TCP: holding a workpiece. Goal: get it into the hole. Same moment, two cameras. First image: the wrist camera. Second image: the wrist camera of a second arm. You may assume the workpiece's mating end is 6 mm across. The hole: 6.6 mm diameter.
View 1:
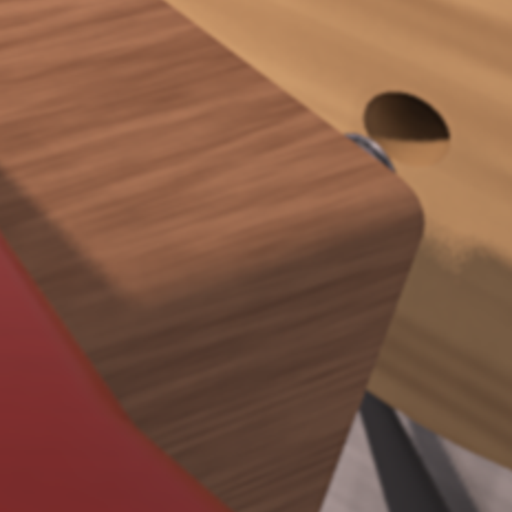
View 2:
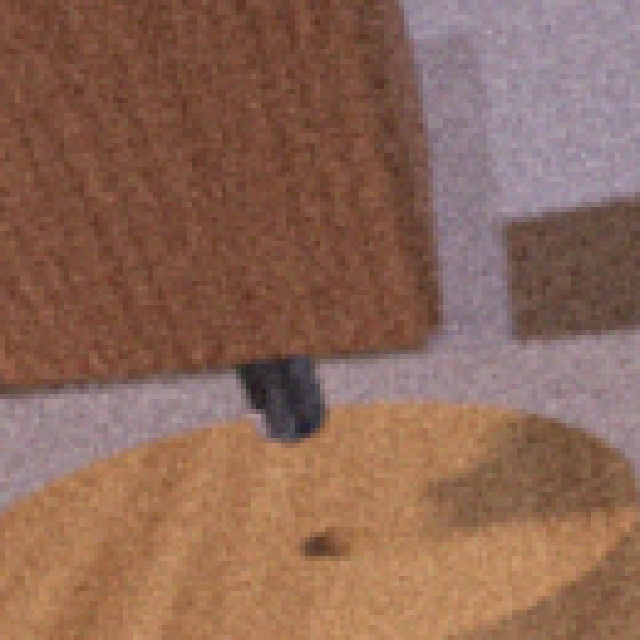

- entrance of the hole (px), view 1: (405, 128)
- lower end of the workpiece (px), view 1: (365, 171)
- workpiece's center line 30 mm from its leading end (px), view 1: (51, 271)
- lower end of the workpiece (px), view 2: (292, 422)
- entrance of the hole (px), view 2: (339, 542)
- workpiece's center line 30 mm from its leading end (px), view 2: (184, 76)
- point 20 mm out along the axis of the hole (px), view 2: (294, 314)
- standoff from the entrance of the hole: 11.1 mm
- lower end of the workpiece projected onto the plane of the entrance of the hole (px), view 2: (317, 545)
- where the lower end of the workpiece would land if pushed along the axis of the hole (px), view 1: (410, 110)
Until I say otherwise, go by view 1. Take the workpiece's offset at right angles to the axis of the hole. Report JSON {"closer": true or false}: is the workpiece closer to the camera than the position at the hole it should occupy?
{"closer": true}
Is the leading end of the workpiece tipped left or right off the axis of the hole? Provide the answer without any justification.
right
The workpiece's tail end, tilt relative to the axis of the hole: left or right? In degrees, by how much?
left, 21 deg
